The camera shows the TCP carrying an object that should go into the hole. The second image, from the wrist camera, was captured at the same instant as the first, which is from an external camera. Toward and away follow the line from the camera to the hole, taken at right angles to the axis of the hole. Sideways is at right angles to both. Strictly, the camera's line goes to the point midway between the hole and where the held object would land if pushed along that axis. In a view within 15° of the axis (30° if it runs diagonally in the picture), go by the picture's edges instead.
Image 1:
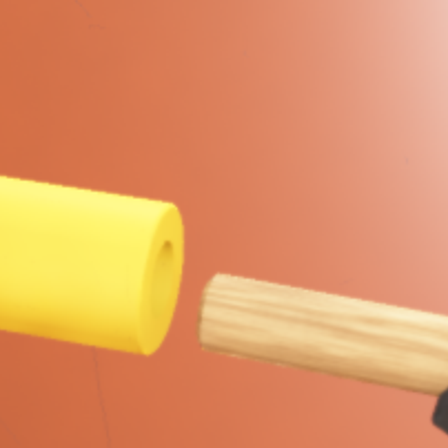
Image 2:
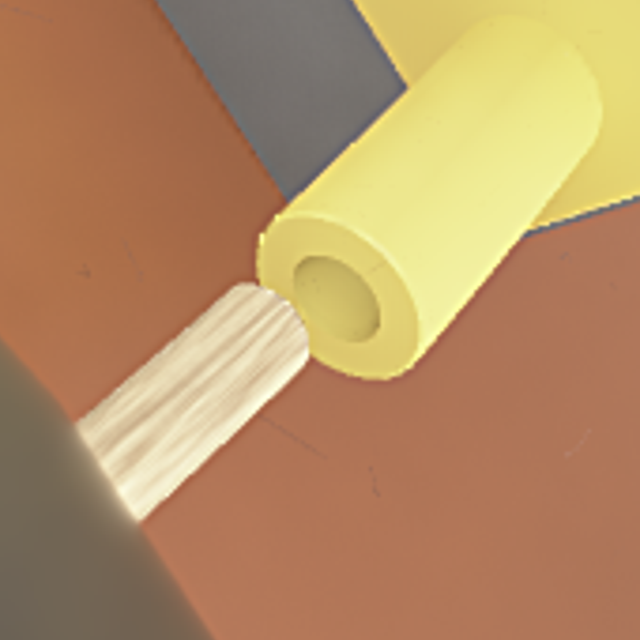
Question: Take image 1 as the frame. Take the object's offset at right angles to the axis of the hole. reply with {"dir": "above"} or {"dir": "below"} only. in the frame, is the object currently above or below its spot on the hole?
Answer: {"dir": "below"}

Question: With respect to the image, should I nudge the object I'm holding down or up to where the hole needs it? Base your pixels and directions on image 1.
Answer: up

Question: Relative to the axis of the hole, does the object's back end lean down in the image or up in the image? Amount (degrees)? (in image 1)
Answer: down, 1 degree
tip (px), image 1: [206, 311]
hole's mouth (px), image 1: [162, 279]
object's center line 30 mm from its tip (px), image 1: [416, 351]
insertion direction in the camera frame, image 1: [-0.96, -0.12, 0.26]
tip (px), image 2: [271, 323]
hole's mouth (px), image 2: [336, 299]
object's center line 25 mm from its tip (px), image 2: [107, 472]
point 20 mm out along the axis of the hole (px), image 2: [219, 417]
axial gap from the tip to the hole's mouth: 7 mm
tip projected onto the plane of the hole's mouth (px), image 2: [310, 284]
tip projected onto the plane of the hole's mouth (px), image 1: [157, 302]

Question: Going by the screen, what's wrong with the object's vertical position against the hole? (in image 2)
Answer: It's high
